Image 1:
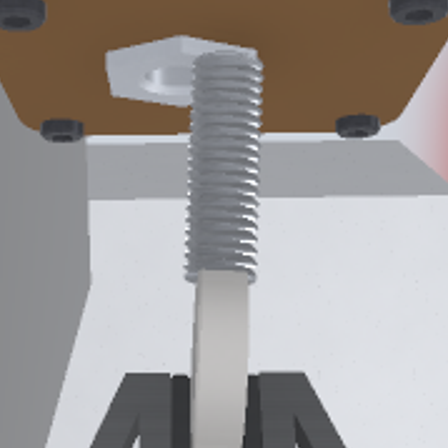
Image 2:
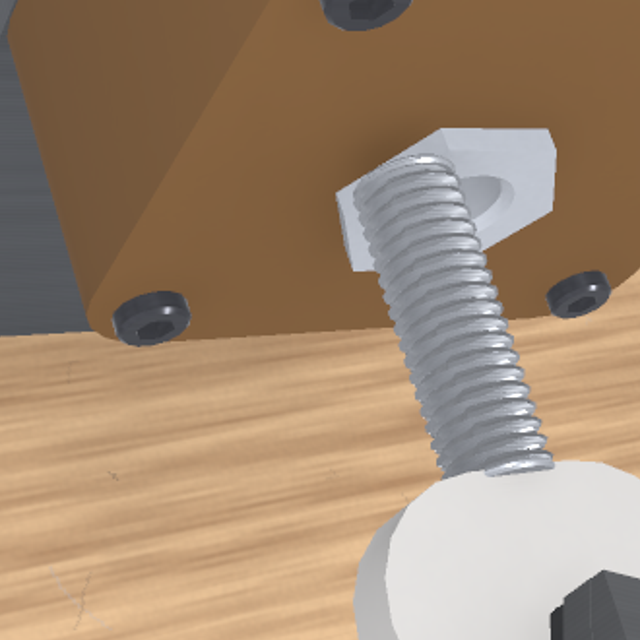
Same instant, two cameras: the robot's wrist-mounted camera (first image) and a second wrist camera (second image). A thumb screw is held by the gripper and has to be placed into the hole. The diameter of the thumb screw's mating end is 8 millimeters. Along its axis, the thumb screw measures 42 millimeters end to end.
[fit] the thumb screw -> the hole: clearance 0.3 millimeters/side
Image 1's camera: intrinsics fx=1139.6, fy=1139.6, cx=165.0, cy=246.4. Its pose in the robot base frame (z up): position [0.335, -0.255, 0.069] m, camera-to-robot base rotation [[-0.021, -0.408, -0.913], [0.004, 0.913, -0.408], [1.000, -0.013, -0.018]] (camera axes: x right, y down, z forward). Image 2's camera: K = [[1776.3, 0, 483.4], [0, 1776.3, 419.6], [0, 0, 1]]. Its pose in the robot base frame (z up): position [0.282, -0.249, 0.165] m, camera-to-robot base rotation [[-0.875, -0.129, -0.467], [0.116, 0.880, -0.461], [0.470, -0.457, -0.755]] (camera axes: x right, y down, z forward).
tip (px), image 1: (227, 62)
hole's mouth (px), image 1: (181, 81)
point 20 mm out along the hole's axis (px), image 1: (183, 251)
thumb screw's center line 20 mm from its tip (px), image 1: (221, 242)
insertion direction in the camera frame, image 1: [-0.01, -0.98, 0.18]
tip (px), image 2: (403, 180)
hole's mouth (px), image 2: (452, 212)
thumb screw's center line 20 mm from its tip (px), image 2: (485, 431)
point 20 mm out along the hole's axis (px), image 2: (538, 443)
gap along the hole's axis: 0.0003 m
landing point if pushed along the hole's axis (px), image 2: (401, 176)
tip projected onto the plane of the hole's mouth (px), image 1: (227, 59)
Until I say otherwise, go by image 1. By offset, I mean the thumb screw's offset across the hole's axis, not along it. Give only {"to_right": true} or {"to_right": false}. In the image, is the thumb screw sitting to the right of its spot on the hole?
{"to_right": true}
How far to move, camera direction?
7.1 mm away from the camera.
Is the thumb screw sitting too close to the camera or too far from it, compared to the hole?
Too close
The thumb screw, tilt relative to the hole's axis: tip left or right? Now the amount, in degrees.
right, 3°
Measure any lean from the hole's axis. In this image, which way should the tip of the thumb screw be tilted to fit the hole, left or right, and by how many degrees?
Left, 3 degrees
